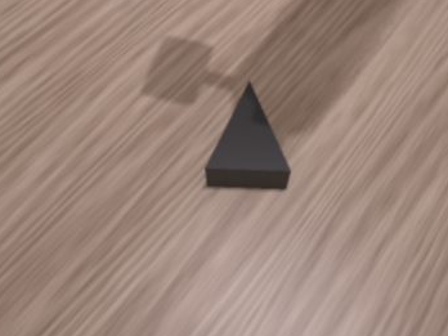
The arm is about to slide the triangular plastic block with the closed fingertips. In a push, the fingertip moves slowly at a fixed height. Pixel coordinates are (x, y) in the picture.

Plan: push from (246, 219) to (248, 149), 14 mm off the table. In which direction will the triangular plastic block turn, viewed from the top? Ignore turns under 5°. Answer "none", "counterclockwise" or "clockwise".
none
